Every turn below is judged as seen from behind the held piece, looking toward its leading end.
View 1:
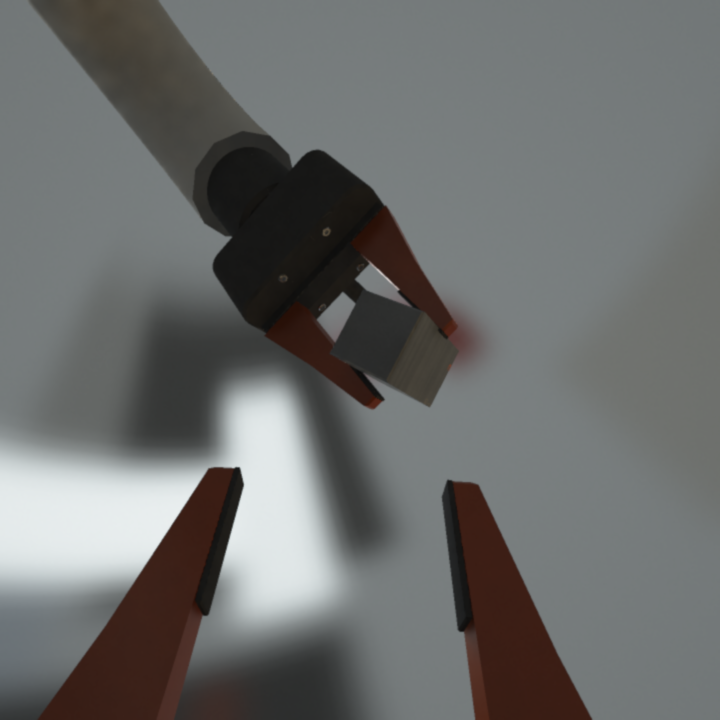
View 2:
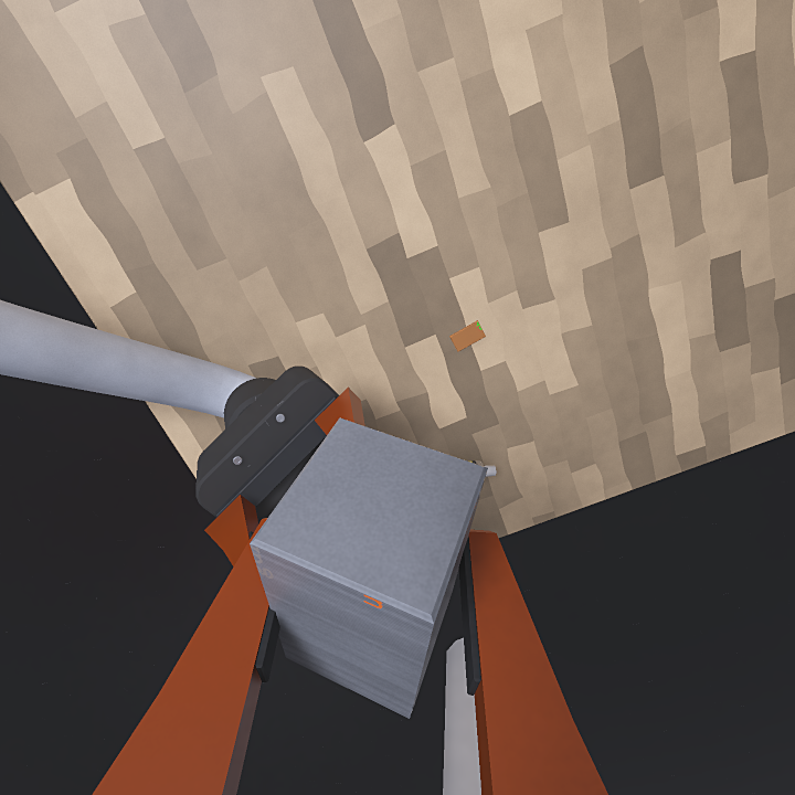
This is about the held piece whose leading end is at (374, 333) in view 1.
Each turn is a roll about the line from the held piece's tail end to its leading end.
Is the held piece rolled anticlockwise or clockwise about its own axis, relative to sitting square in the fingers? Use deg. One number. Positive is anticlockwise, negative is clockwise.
-20

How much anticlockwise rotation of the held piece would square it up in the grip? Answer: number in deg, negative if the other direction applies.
20
